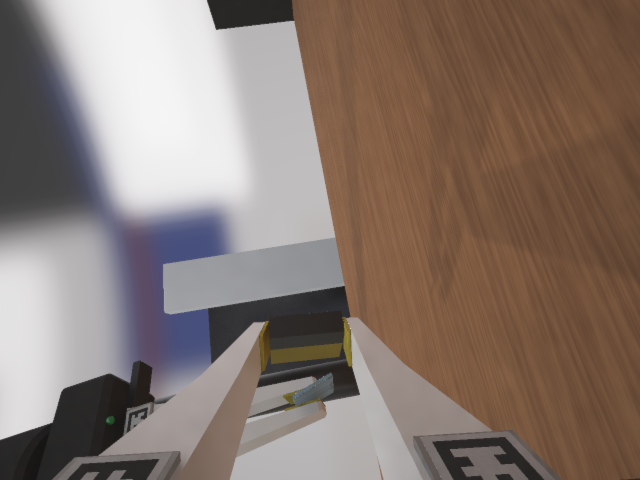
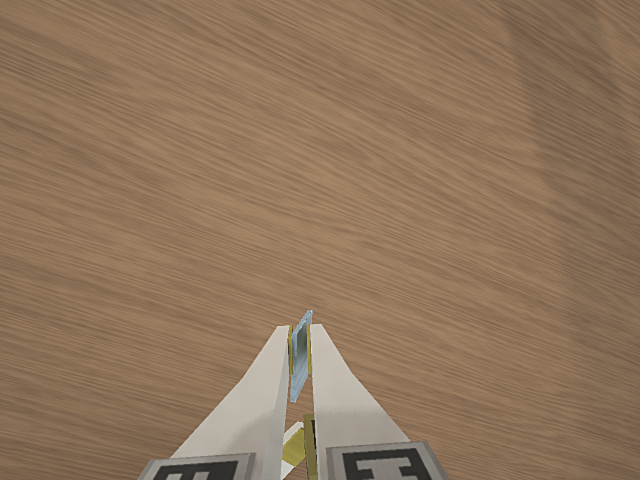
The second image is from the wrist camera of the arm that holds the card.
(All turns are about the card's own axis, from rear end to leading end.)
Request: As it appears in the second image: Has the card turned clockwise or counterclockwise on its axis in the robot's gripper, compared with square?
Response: clockwise
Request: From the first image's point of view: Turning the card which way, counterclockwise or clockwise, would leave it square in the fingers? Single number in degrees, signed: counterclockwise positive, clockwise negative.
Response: -17
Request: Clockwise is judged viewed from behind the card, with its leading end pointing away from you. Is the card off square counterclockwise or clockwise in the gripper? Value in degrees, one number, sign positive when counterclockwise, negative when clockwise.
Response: -17
